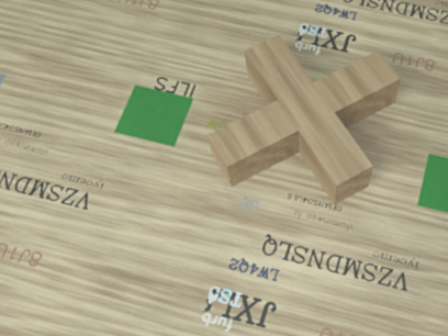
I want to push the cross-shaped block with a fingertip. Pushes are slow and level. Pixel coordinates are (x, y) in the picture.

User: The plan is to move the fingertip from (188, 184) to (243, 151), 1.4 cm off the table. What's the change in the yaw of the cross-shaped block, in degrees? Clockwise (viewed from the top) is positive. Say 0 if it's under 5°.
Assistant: 0
